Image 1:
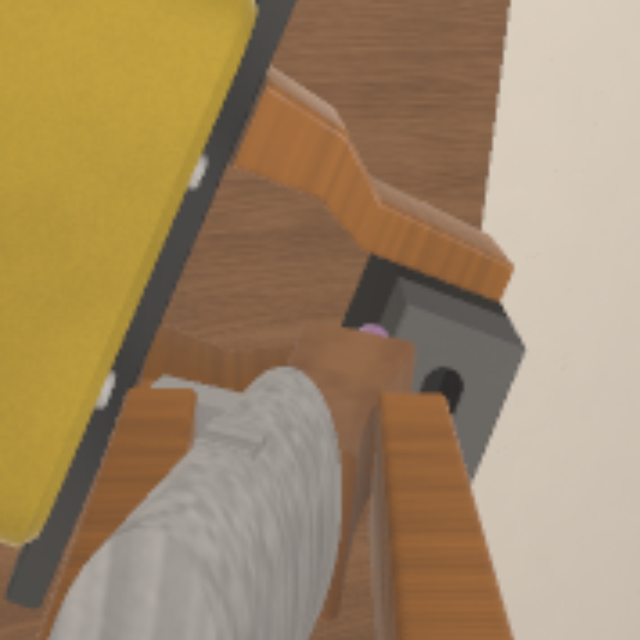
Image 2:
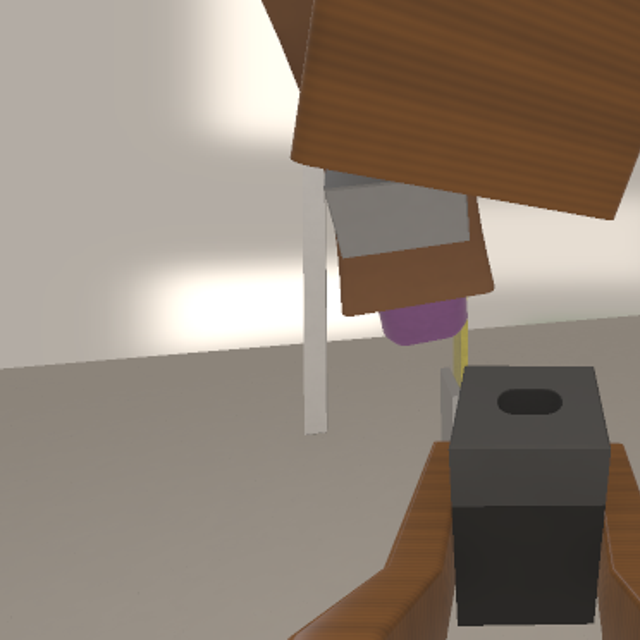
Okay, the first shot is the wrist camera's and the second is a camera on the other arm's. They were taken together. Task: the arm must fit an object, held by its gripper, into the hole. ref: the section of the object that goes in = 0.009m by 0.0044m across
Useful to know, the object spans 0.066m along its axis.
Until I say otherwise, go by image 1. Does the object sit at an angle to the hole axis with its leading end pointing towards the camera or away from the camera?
away

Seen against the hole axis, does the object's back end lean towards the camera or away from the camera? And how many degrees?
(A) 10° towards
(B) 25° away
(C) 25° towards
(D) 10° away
A

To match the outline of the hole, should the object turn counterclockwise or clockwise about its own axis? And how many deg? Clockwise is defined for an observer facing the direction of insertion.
15° clockwise

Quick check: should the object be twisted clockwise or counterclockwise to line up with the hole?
clockwise

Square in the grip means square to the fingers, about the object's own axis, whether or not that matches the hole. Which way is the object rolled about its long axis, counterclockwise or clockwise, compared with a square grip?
clockwise

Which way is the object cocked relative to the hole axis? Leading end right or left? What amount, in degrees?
14° right

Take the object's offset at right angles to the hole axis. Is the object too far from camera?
No

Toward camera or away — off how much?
19.4 mm toward the camera.
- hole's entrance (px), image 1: [437, 402]
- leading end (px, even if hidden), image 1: [371, 360]
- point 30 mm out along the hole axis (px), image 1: [475, 529]
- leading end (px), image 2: [427, 328]
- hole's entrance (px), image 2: [529, 401]
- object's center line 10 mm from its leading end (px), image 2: [416, 260]
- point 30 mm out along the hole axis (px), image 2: [533, 226]
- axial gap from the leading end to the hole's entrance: 24.4 mm
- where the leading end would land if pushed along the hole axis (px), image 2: [437, 494]
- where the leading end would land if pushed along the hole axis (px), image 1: [358, 284]
